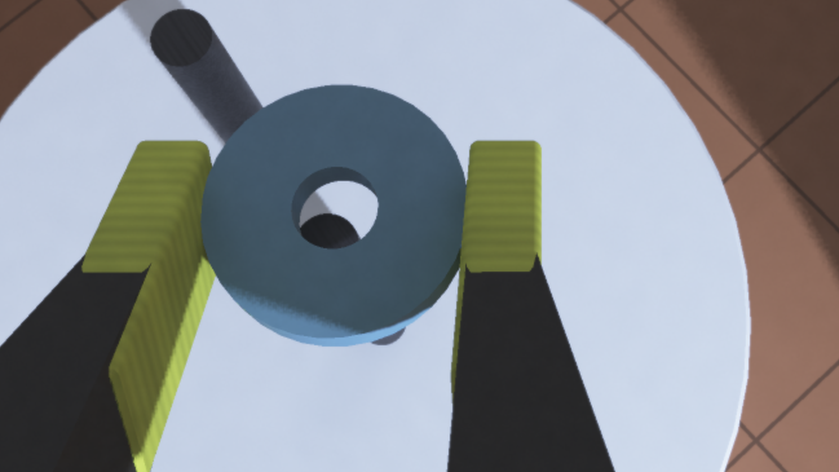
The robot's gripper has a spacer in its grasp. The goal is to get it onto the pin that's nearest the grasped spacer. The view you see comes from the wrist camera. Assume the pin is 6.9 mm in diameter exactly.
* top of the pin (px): (326, 244)
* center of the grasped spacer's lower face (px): (341, 220)
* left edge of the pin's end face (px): (294, 244)
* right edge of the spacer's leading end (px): (470, 220)
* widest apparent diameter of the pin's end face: 65 px
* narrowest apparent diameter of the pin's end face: 62 px
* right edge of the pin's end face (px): (358, 244)
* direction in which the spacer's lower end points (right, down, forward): [0.01, 0.29, 0.96]
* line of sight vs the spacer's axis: 21°
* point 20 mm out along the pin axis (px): (289, 192)
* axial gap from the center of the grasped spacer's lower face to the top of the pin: 4.9 mm
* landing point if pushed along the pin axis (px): (348, 232)
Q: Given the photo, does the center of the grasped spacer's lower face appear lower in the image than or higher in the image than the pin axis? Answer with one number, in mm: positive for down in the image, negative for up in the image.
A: -1.4
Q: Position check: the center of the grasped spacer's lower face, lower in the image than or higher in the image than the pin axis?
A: higher
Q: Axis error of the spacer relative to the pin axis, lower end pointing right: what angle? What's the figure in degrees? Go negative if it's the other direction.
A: 1
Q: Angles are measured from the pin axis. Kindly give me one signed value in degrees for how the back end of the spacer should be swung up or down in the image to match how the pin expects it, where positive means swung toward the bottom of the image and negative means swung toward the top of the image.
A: +3°
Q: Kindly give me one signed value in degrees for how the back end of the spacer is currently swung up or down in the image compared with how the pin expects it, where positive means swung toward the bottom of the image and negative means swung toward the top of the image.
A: -3°
